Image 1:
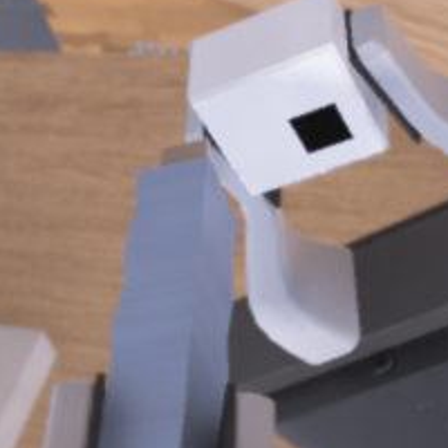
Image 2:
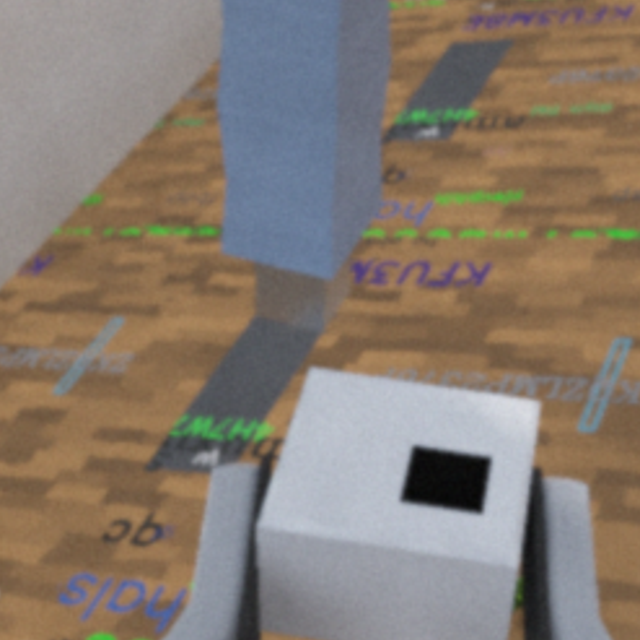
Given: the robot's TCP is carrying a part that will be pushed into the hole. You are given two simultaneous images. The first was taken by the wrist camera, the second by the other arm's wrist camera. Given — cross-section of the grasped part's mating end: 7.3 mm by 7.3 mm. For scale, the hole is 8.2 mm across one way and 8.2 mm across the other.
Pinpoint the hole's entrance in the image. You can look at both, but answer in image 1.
x=321, y=129
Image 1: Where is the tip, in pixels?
x=192, y=160
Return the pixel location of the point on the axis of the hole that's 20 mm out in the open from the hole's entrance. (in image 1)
x=323, y=216
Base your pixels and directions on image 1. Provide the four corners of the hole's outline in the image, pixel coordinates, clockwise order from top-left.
x=286, y=119, x=334, y=102, x=354, y=138, x=308, y=154
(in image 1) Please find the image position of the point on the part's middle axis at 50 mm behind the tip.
x=164, y=418
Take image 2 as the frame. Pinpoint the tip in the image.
x=302, y=305
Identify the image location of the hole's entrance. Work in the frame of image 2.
x=446, y=479
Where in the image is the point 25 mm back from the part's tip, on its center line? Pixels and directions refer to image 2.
x=307, y=76
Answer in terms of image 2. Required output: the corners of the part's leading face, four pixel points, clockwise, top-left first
x=283, y=278, x=349, y=294, x=323, y=333, x=254, y=316
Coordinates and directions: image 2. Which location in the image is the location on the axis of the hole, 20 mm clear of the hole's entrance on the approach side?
x=463, y=318
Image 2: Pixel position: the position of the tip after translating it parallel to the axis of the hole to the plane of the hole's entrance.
x=302, y=382
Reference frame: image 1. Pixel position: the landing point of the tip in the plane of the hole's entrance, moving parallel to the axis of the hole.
x=196, y=117
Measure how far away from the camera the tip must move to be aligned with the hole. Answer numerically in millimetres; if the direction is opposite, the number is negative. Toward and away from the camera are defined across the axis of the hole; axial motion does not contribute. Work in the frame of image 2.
-13.1
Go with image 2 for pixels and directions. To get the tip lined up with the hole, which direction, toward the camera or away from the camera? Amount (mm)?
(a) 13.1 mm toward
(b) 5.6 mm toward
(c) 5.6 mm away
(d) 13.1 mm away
a
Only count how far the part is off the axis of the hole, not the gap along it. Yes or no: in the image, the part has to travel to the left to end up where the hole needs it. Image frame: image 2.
No
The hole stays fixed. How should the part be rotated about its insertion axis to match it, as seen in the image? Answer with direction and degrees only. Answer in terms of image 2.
counterclockwise 9 degrees
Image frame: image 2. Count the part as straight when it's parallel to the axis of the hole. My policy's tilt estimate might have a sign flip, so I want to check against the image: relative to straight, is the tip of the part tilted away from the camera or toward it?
The tip is tilted toward the camera.
